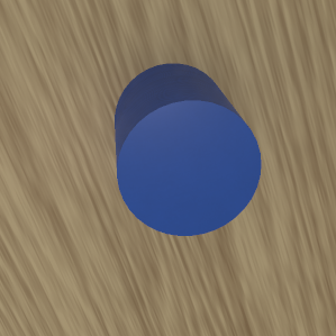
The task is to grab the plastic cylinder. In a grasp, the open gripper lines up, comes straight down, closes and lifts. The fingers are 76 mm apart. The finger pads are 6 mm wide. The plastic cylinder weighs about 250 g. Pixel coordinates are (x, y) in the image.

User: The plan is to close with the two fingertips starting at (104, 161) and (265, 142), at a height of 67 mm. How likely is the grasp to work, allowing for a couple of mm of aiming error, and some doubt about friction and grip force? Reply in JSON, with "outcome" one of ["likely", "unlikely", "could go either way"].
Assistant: {"outcome": "likely"}
